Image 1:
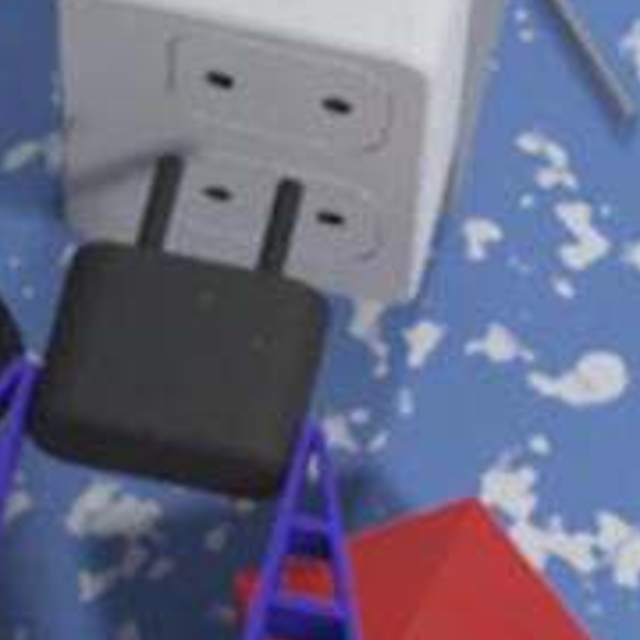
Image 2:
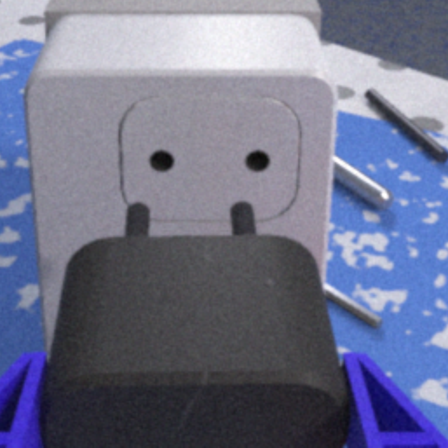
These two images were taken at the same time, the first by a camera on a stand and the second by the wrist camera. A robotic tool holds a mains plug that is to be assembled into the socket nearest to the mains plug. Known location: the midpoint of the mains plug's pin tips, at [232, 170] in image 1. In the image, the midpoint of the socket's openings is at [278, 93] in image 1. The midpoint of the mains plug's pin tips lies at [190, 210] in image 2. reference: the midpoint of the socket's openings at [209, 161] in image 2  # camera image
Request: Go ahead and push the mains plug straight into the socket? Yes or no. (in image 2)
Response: No. Tilt the mains plug's back end 3° towards the camera, pivoting on its tip. Shift the mains plug 3.8 mm right and 2.2 mm towards the camera. Then push it straight in.
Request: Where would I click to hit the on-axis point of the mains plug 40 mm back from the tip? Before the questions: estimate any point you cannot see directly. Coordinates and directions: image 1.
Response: [169, 408]
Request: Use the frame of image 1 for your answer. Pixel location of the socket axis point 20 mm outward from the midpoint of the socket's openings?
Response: [245, 204]
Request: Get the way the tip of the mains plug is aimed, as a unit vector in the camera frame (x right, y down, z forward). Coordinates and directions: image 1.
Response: [0.18, -0.81, 0.55]
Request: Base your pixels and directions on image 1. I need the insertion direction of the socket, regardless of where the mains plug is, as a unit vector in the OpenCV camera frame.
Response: [0.19, -0.78, 0.59]
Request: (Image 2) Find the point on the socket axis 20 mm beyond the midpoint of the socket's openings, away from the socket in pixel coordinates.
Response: [211, 218]
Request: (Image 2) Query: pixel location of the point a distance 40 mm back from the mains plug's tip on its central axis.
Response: [194, 382]
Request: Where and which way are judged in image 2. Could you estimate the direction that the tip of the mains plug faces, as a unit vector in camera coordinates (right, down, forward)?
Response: [-0.02, -0.41, 0.91]
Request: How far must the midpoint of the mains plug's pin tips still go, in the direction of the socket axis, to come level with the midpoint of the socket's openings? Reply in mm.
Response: 13.7 mm
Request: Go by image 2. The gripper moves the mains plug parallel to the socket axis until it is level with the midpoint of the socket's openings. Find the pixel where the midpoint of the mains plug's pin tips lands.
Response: [190, 171]
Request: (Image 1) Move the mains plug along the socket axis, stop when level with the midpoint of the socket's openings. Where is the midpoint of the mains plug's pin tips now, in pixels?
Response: [254, 94]
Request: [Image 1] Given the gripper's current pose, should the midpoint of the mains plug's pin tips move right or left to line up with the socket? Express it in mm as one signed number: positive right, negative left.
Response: 3.5
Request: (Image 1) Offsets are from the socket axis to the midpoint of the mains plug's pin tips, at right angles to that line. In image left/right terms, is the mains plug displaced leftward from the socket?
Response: Yes
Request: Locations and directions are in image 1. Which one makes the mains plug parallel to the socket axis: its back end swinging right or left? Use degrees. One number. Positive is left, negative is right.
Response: 1
